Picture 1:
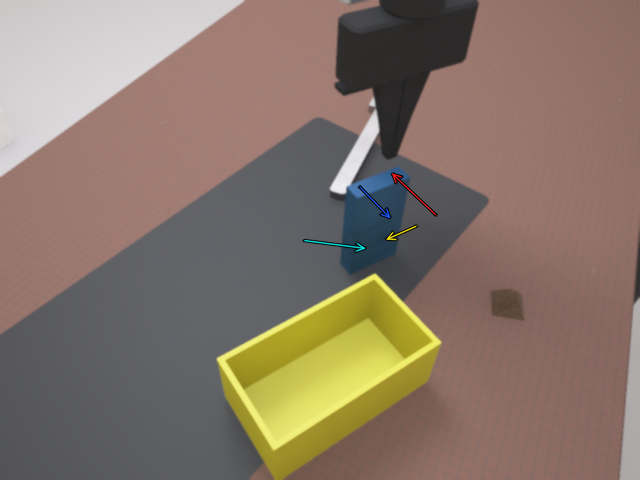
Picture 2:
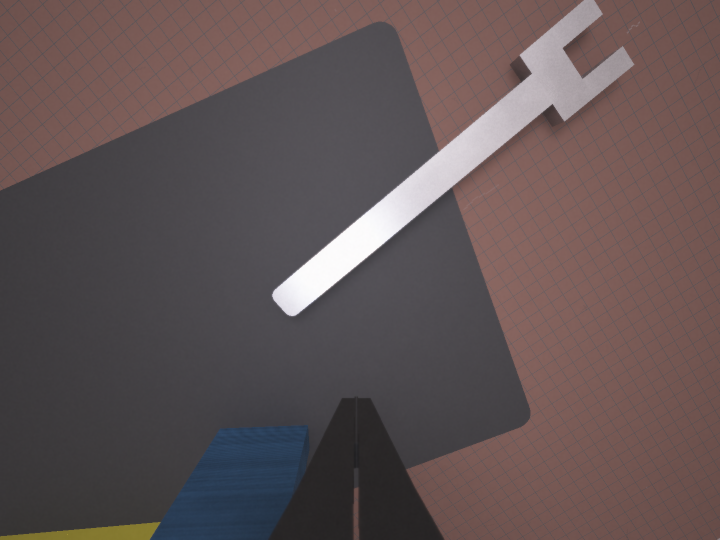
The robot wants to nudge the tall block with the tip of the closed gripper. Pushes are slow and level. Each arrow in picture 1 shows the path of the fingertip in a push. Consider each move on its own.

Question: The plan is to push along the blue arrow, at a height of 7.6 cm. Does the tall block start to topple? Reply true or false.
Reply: true

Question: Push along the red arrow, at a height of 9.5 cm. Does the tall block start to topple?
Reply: Yes
